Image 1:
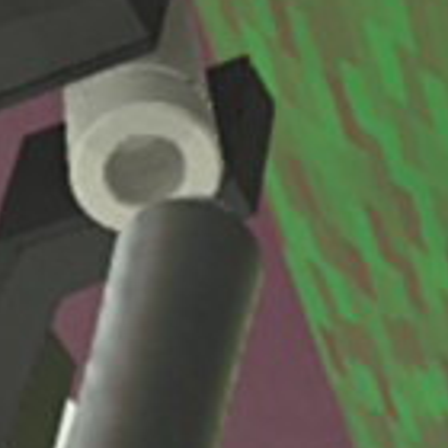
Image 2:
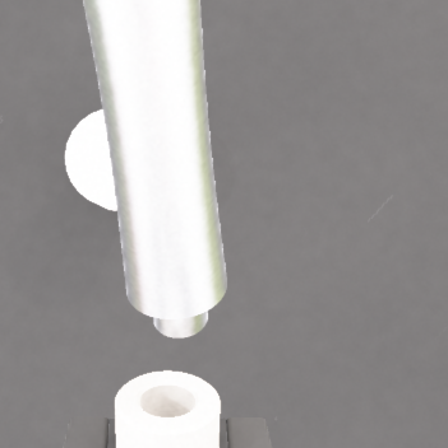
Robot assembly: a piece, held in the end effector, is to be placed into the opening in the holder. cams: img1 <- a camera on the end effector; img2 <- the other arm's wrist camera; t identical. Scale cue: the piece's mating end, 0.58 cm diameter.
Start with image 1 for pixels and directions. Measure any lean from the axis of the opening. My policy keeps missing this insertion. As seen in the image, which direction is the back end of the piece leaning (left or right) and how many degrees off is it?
Left, 13 degrees
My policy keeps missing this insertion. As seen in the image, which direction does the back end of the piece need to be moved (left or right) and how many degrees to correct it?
Right, 13 degrees
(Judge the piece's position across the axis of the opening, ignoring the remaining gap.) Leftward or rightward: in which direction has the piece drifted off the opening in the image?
Rightward
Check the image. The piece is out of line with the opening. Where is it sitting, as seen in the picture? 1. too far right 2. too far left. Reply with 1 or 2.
1
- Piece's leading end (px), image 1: (197, 226)
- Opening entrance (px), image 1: (146, 172)
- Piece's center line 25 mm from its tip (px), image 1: (145, 434)
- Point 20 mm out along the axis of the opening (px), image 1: (167, 320)
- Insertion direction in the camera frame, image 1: [0.00, -0.57, 0.82]
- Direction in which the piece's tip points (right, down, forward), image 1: [0.22, -0.57, 0.79]
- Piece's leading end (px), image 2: (180, 320)
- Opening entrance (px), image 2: (167, 398)
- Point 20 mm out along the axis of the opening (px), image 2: (167, 229)
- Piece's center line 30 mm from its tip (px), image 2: (148, 56)
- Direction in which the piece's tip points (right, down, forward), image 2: [0.10, 0.79, 0.60]
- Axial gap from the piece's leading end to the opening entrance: 8.2 mm
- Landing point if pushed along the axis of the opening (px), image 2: (180, 383)
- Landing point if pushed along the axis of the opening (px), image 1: (187, 170)
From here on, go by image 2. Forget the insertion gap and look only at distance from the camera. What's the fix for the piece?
Move it toward the camera.
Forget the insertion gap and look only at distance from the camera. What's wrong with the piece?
Too far from the camera.
